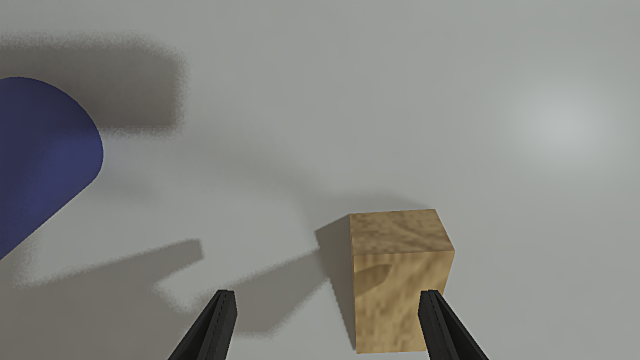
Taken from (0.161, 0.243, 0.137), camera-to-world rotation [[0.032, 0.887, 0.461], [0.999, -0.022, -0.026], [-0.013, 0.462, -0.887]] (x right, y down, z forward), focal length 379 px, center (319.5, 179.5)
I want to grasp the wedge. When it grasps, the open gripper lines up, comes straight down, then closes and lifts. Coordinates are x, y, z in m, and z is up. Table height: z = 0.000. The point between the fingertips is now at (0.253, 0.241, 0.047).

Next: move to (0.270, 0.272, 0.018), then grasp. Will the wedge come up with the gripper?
Yes
